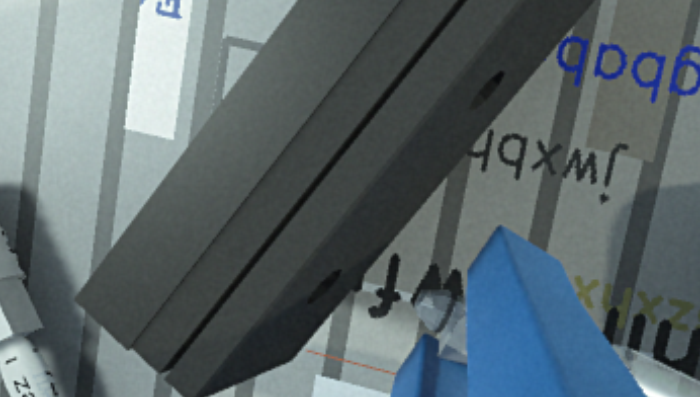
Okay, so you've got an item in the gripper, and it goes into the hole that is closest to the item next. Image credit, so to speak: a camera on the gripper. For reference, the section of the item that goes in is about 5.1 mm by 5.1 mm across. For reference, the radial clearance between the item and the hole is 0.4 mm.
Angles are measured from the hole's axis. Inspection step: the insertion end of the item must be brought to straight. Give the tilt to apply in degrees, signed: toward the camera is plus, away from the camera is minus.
-16°
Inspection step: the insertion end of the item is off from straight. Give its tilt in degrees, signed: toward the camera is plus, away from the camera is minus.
16°
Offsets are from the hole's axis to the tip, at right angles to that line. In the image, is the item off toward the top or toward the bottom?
Top
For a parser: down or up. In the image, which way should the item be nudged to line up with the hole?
down
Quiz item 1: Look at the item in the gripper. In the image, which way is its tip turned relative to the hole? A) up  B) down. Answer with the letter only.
B
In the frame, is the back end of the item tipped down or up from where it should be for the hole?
up
